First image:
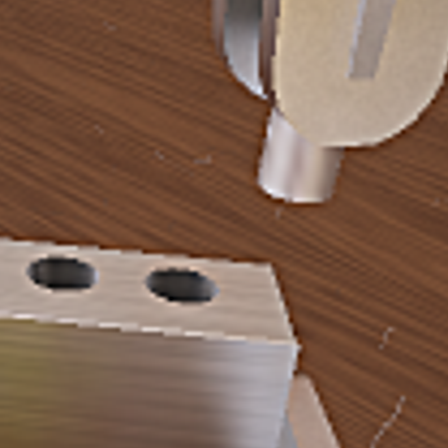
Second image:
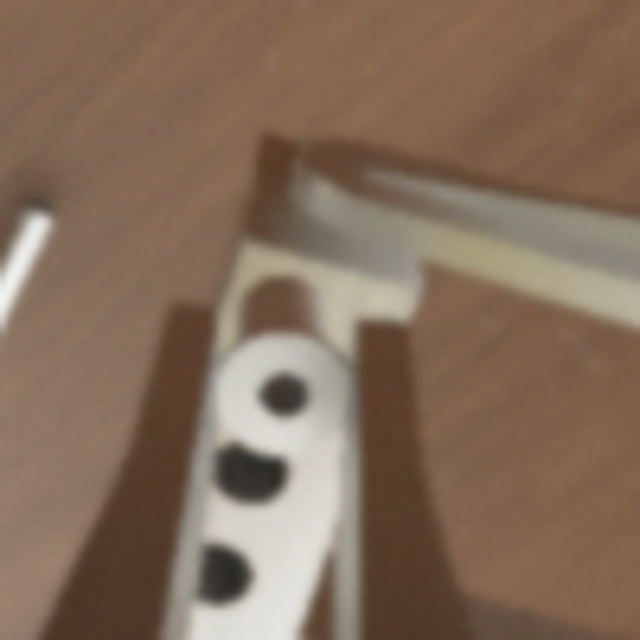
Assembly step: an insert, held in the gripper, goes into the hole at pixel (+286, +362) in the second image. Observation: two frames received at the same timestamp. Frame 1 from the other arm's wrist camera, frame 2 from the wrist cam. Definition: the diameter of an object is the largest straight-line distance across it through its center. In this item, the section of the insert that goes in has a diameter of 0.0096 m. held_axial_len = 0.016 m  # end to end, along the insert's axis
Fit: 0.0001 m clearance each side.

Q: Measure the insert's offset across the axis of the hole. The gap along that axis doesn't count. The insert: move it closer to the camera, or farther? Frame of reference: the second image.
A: Farther
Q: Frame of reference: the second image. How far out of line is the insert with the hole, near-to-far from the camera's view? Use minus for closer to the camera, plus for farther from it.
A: -13.3 mm
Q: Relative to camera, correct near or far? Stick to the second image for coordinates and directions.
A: Far
